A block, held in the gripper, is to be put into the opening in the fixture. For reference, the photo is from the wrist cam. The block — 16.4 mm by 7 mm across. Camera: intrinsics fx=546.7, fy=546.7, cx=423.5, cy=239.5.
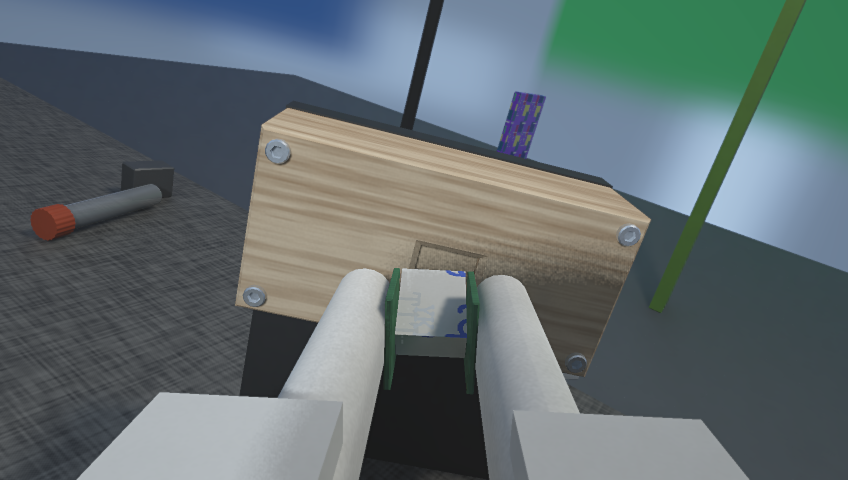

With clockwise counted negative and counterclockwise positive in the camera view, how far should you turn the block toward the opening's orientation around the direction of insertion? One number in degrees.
-13°
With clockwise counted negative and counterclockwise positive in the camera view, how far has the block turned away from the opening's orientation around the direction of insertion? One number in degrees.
+13°
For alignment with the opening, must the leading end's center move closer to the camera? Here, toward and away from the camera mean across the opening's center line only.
No
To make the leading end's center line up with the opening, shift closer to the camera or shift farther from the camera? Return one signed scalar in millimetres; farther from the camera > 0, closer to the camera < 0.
3.4
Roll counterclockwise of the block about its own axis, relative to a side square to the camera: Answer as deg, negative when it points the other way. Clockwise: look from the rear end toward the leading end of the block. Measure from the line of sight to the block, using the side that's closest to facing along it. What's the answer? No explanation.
0
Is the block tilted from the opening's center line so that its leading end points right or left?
Right
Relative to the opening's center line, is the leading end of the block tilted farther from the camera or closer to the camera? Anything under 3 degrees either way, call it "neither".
Closer
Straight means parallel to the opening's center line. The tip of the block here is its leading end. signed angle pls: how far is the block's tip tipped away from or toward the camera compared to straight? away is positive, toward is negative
-16°
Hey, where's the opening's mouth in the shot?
[447, 267]
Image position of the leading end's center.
[433, 279]
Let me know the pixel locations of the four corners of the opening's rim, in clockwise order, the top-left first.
[421, 247], [480, 260], [472, 286], [414, 273]
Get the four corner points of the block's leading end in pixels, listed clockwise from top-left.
[402, 268], [465, 271], [463, 291], [402, 288]
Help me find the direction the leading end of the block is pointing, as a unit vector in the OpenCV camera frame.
[0.04, -0.62, 0.79]
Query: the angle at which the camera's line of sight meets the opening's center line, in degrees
24 degrees
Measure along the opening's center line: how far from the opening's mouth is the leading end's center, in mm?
14.5 mm
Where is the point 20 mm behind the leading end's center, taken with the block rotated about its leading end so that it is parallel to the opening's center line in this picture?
[437, 317]
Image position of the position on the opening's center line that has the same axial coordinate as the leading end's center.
[450, 289]
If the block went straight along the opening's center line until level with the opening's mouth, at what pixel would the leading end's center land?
[431, 258]
